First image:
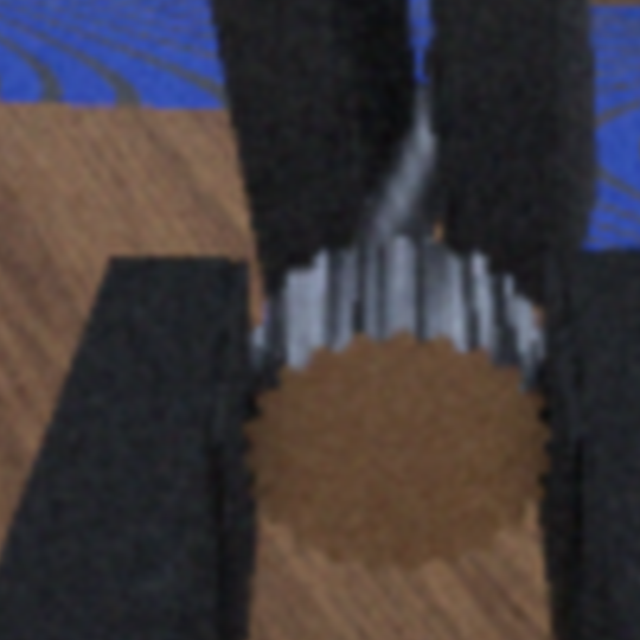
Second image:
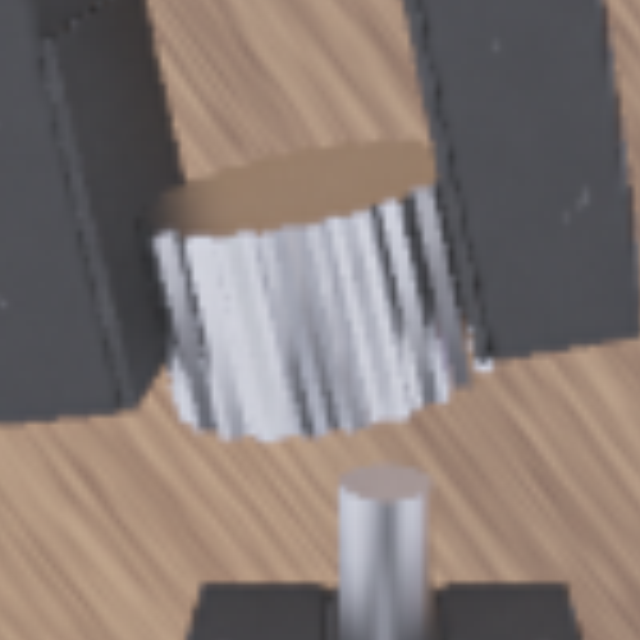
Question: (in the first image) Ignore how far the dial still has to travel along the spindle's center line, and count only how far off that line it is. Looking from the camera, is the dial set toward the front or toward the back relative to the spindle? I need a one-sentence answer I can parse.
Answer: It is set toward the back.

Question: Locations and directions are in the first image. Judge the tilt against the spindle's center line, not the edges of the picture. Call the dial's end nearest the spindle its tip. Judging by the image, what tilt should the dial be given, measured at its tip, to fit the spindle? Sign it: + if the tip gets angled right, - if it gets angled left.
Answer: 11°

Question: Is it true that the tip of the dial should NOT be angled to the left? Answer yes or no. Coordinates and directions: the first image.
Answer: yes

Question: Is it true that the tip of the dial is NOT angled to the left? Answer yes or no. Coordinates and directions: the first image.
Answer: no

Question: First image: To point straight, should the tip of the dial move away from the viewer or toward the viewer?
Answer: toward

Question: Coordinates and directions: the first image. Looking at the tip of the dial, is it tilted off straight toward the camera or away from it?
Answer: Away

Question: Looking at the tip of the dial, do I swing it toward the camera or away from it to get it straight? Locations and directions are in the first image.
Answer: Toward

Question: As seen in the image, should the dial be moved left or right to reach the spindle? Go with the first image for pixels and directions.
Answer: Left

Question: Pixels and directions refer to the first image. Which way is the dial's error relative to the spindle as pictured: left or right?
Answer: Right
